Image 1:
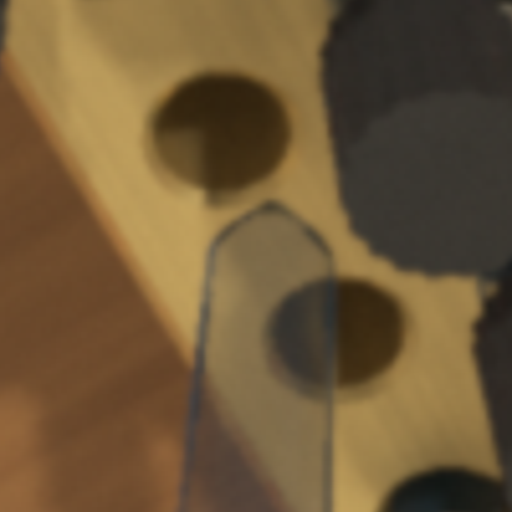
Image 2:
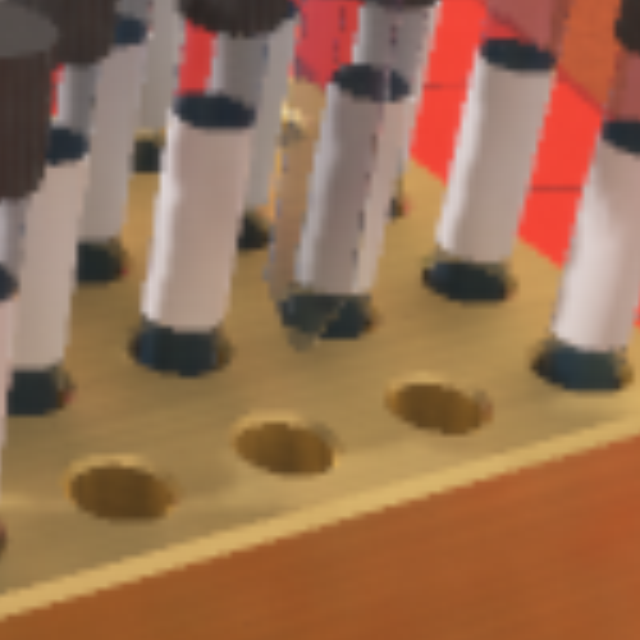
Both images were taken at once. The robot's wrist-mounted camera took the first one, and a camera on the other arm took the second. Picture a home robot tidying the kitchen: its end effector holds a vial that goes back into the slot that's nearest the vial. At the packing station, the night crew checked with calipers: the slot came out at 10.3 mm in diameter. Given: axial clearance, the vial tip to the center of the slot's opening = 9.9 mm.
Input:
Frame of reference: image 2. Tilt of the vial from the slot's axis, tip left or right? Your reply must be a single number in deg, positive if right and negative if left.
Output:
2
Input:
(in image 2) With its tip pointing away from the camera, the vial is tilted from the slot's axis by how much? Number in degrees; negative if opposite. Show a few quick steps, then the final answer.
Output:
Tip at (299, 344)
30 mm back along its center line: (340, 84)
If it were straight, that would be at (351, 71)
The difference has a component of 13.5 px towards the camera
At about 4.56 px/mm, that's 13.5 / 4.56 = 3.0 mm
Its back end leans asin(3.0 / 30) = 6° that way, so its tip points away from the camera
Answer: 6
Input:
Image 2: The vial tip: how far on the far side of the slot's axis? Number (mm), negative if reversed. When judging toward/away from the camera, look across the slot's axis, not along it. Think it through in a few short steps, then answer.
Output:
Image 2: tip at (299, 344), slot at (286, 443)
Image 1: tip at (273, 213), slot at (222, 139)
Let g be the gap along the axis, d the offset away from image 2's camera, and s the offset to the right in image 2
s ≈ -0.5 mm
In image 2 it looks 10.0 mm out along the axis: 0.84 g + 0.54 d = 10.0
In image 1 it looks 3.1 mm across the axis (right is positive): 0.95 d - 0.33 s = 3.1
Solving: g = 9.9 mm, d = 3.1 mm
Answer: 3.1
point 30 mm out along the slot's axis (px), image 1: (242, 378)
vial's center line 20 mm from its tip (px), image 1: (264, 367)
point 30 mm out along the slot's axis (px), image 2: (336, 181)
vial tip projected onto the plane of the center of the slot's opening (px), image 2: (284, 426)
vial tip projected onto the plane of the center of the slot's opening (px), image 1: (265, 142)
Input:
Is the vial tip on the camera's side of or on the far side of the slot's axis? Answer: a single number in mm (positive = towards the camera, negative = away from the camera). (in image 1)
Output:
-0.6
